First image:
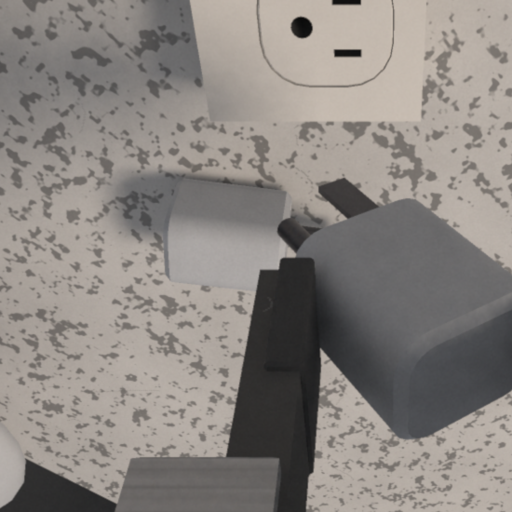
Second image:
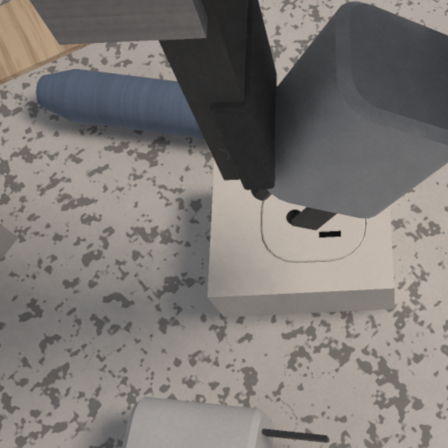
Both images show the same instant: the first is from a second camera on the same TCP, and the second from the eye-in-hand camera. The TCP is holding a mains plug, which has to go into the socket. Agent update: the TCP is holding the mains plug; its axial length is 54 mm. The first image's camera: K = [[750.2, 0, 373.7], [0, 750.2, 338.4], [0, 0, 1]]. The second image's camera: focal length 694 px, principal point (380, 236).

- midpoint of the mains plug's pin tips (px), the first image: (311, 217)
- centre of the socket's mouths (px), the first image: (326, 27)
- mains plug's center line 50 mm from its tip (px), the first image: (458, 358)
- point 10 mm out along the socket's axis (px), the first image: (324, 45)
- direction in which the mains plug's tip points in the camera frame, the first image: [-0.55, -0.57, 0.61]
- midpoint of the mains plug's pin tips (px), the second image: (283, 197)
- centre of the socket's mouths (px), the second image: (313, 216)
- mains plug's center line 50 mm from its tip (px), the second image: (402, 82)
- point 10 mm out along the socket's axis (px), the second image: (309, 202)
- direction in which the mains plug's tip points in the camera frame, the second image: [-0.53, 0.36, 0.76]
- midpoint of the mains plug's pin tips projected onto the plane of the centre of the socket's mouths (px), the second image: (308, 271)
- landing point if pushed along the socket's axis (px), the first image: (323, 98)

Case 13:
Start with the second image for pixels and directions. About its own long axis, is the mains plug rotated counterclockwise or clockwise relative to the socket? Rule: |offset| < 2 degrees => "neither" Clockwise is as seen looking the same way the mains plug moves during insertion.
neither

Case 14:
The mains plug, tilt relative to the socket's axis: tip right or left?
left

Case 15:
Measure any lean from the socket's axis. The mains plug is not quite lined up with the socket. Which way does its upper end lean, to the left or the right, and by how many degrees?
To the right, 32°

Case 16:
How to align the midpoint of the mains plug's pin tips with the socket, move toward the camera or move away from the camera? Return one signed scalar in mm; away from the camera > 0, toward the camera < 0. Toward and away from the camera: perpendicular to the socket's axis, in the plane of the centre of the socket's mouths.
17.2

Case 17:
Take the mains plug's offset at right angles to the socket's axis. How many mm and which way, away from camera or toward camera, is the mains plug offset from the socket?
17.2 mm toward the camera.
